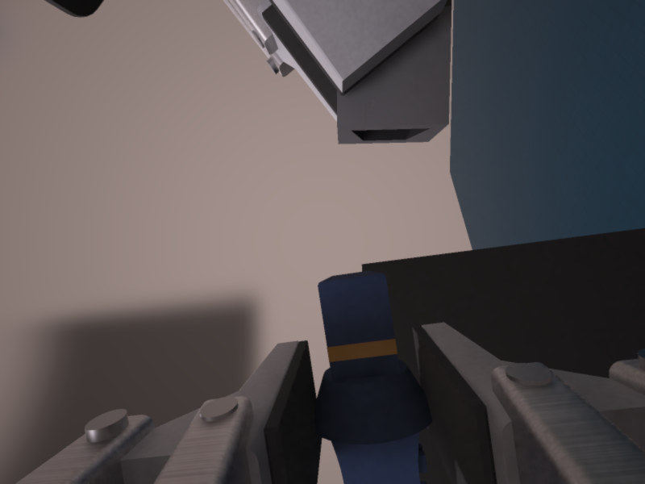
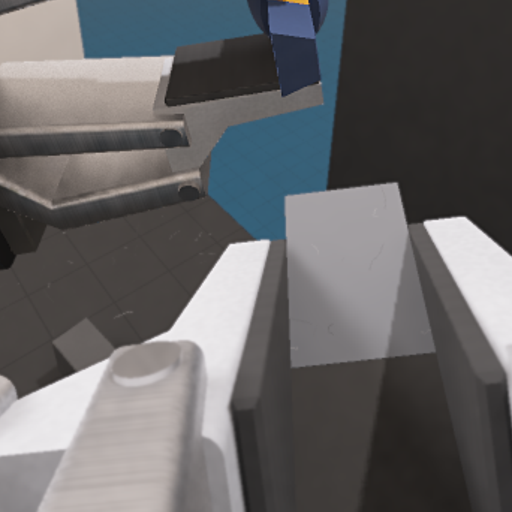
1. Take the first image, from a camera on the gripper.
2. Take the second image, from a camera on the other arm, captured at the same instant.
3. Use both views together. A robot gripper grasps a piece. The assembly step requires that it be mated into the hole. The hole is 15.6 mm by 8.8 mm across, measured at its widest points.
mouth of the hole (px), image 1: [387, 135]
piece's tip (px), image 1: [350, 275]
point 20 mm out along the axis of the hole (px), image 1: [386, 229]
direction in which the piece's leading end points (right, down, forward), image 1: [-0.15, -0.99, -0.03]
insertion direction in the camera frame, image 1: [-0.01, -1.00, -0.08]
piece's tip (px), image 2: [297, 63]
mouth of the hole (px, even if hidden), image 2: [347, 237]
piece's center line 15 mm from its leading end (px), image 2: [291, 23]
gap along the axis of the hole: 29 mm
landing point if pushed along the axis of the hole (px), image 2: [308, 206]
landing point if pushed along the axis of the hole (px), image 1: [350, 130]
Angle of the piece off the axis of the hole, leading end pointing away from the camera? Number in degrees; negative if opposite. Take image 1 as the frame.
2
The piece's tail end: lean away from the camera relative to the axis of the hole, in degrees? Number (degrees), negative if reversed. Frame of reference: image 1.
-2
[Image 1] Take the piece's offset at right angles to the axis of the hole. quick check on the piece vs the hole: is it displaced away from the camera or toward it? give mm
toward the camera, 5 mm
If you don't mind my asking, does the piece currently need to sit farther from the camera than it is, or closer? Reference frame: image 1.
farther
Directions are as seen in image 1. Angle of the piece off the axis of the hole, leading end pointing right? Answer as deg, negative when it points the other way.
-8
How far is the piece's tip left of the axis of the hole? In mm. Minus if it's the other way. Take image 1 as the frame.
7
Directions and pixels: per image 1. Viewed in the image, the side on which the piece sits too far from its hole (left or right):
Left
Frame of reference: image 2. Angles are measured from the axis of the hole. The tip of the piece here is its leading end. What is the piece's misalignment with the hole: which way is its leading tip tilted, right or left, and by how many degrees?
Right, 2 degrees
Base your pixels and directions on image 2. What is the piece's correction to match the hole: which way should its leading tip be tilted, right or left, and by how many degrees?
Left, 2 degrees
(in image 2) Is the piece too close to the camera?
Yes.
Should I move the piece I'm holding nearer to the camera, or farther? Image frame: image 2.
I should move it farther.
